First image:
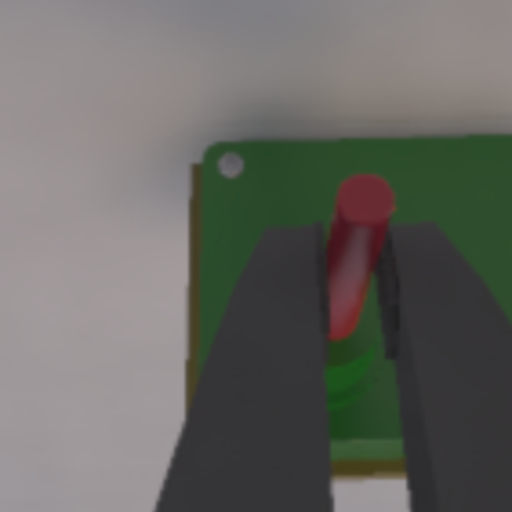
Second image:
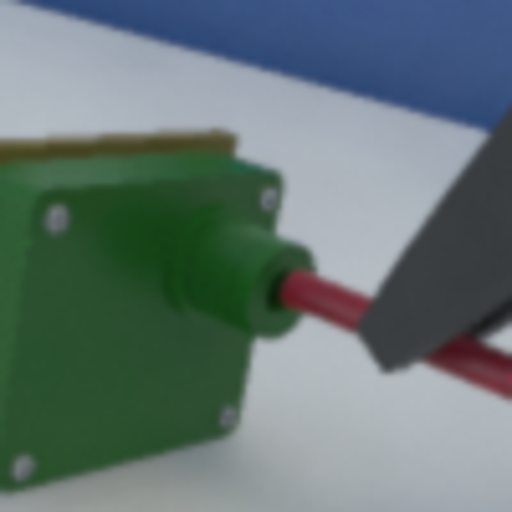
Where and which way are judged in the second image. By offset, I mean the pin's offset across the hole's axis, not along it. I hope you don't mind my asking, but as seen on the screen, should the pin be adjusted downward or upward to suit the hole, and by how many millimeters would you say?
Downward, 2 mm

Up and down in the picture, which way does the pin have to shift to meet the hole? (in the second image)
Down

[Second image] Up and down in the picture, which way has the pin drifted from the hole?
Up

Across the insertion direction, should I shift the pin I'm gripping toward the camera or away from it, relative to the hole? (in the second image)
I should shift it away from the camera.

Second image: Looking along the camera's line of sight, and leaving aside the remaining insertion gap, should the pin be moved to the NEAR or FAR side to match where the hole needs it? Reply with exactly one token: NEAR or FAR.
FAR
